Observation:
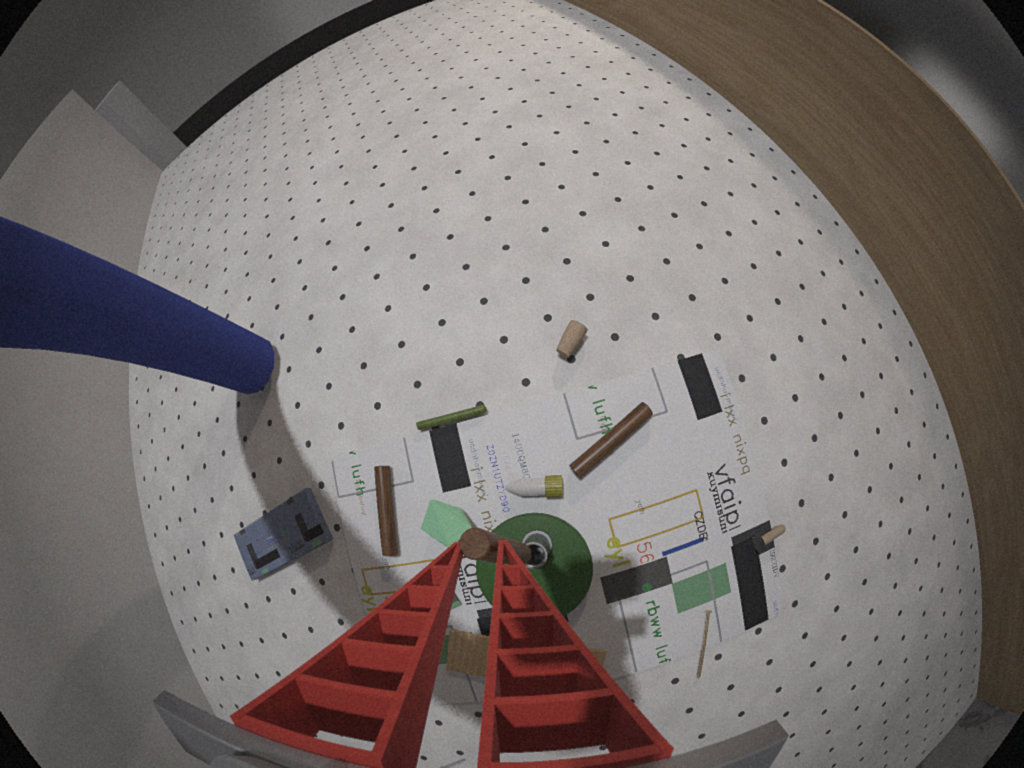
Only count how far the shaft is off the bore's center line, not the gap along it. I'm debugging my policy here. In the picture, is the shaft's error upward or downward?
Upward
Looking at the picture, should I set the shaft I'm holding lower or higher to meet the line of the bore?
lower
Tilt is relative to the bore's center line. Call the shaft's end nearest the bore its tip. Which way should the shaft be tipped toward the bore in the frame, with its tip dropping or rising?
rising
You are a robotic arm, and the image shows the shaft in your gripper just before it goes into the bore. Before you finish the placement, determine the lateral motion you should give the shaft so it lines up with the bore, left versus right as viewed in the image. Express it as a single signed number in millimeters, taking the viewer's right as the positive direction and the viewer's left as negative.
+6.9 mm
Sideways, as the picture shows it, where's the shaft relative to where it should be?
Too far left
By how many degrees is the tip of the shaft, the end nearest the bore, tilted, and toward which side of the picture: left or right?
8° to the right
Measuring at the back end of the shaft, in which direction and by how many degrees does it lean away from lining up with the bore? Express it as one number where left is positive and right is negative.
+8°
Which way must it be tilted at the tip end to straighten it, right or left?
left
